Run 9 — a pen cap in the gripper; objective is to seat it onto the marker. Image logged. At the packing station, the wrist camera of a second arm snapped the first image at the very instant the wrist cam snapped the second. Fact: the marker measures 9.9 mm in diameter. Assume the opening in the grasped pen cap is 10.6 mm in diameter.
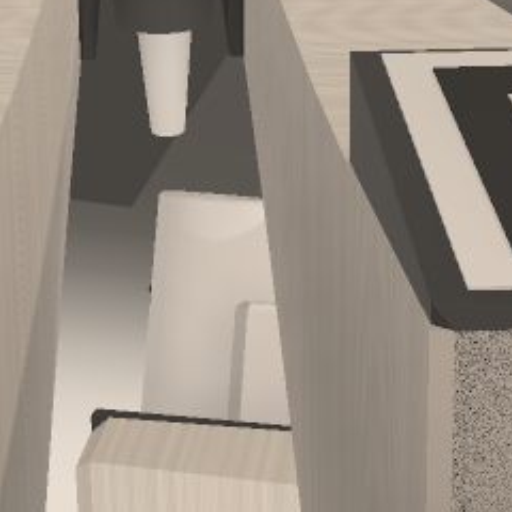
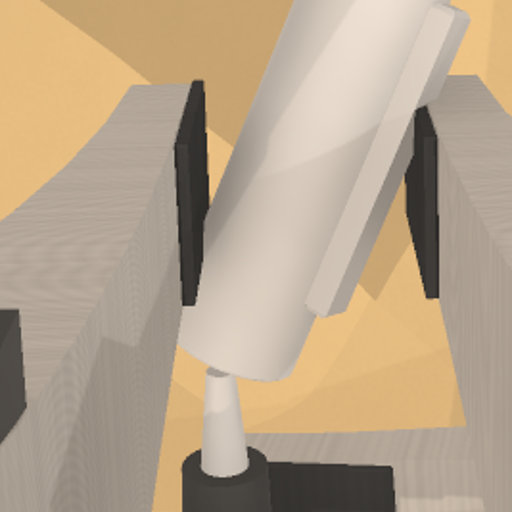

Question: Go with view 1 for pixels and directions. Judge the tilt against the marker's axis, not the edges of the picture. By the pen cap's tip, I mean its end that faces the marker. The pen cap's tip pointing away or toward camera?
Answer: away

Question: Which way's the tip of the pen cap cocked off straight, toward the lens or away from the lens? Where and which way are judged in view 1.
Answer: Away

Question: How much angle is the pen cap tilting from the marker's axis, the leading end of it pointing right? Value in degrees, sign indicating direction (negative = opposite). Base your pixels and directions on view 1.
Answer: 7

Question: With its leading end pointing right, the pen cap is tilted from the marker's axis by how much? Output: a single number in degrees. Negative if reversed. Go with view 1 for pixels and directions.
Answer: 7

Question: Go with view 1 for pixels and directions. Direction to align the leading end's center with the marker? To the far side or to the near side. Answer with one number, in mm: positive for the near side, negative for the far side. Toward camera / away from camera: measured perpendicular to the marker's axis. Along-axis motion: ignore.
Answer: -2

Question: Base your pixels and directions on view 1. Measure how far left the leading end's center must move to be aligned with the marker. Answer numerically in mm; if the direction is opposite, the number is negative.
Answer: 6

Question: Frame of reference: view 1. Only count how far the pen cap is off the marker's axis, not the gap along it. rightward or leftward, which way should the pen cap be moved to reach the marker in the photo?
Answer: leftward
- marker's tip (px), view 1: [167, 129]
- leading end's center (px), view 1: [235, 197]
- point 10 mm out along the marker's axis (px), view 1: [171, 234]
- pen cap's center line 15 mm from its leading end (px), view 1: [222, 376]
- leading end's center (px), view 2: [228, 345]
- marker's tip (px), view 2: [220, 370]
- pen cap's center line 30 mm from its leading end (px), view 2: [345, 63]
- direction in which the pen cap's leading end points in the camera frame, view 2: [-0.38, 0.91, 0.16]
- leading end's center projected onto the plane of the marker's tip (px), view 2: [230, 397]
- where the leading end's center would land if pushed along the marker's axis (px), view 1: [233, 139]

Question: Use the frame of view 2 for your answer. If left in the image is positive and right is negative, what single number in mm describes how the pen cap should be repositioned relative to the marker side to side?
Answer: +1 mm
